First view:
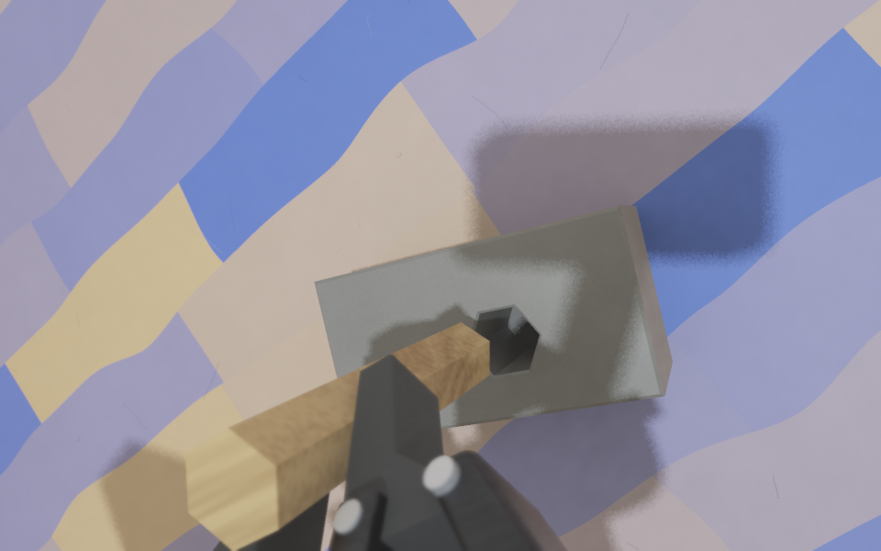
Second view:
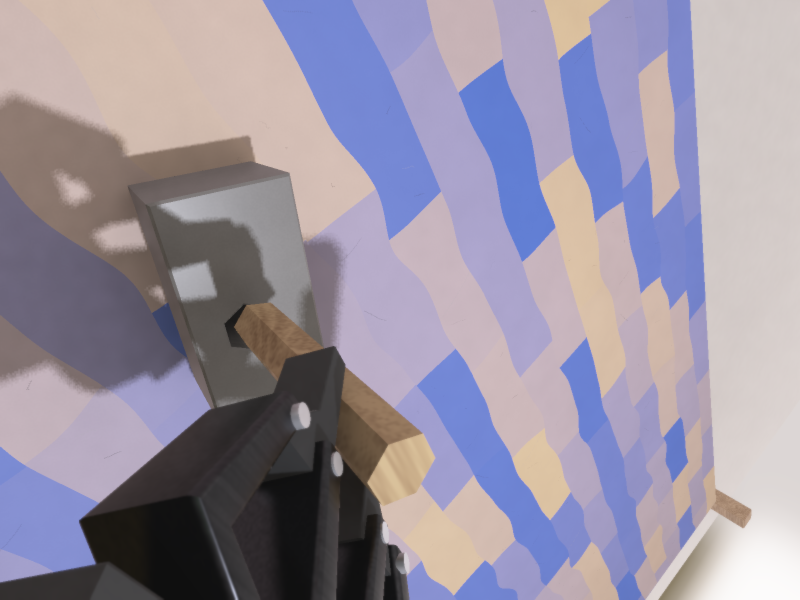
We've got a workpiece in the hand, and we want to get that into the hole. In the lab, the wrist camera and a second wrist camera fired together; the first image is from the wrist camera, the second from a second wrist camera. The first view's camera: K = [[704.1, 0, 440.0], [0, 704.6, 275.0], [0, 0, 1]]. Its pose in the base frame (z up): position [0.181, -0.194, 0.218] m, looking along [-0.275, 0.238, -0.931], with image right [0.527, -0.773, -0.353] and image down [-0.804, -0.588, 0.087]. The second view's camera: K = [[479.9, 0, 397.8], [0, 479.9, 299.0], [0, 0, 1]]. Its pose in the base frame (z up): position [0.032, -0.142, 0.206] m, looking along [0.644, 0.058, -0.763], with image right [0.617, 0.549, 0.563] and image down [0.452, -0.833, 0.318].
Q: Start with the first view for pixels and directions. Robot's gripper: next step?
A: Turn the workpiece 16° clockwise, as seen from its rear end. Shift the workpiece 7.4 mm right and 1.7 mm up in the image. Then slide it straight in.
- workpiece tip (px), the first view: (461, 356)
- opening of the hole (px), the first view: (503, 341)
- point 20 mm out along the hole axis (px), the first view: (481, 356)
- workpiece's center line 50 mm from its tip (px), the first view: (372, 407)
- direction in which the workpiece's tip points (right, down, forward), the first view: [0.37, -0.10, 0.92]
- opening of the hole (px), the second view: (250, 327)
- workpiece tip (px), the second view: (258, 323)
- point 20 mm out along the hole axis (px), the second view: (268, 348)
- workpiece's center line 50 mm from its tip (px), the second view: (317, 383)
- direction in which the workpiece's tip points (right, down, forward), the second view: [-0.56, -0.30, 0.77]
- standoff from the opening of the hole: 14.1 mm
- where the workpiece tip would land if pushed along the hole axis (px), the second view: (246, 310)
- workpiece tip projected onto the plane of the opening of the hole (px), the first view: (477, 346)
